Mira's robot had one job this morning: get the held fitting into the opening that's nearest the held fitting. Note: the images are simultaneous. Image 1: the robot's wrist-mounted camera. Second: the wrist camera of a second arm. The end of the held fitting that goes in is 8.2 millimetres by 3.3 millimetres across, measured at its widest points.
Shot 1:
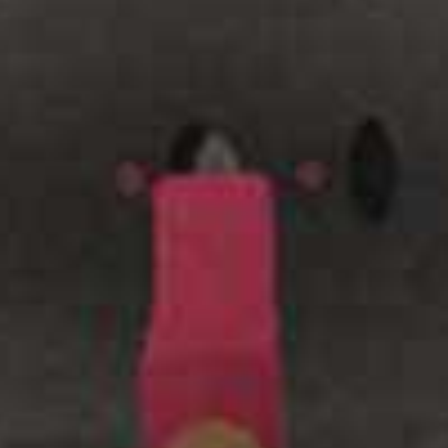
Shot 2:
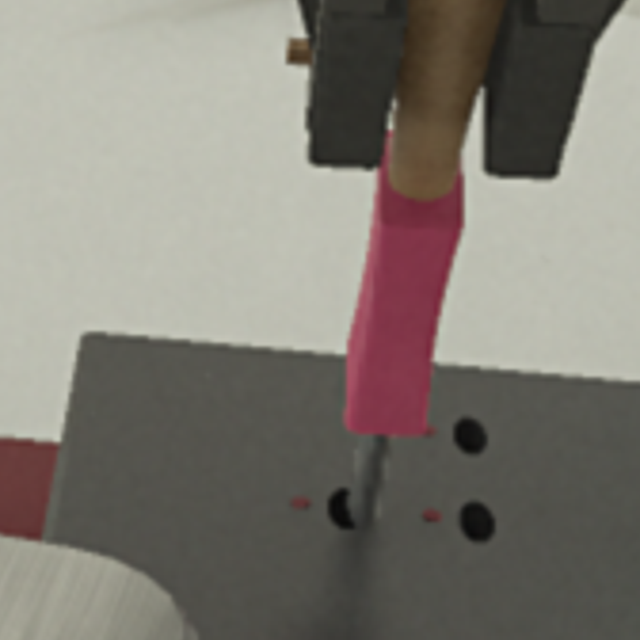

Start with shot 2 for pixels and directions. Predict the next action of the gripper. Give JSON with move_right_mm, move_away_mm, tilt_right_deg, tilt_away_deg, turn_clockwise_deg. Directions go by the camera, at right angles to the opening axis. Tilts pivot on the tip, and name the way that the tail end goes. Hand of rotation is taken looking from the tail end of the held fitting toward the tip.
{"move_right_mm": -1.9, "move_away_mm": 0.2, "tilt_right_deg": 0, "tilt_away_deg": 11, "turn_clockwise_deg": 1}
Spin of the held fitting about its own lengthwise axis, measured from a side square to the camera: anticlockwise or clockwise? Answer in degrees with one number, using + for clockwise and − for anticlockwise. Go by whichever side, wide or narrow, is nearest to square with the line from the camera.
-6
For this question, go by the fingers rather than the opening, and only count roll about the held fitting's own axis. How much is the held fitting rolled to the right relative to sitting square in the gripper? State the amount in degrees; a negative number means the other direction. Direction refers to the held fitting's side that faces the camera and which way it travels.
0
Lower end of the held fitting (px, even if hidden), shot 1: (217, 184)
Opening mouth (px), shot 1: (193, 177)
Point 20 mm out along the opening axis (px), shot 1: (192, 247)
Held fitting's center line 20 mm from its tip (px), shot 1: (216, 309)
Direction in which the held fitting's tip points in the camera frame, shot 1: [-0.05, -0.54, 0.84]
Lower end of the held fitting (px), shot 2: (364, 505)
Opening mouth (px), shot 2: (345, 508)
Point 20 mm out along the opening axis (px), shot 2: (375, 334)
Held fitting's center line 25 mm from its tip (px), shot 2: (398, 308)
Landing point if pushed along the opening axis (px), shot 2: (363, 512)
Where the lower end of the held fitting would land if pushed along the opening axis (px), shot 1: (217, 181)
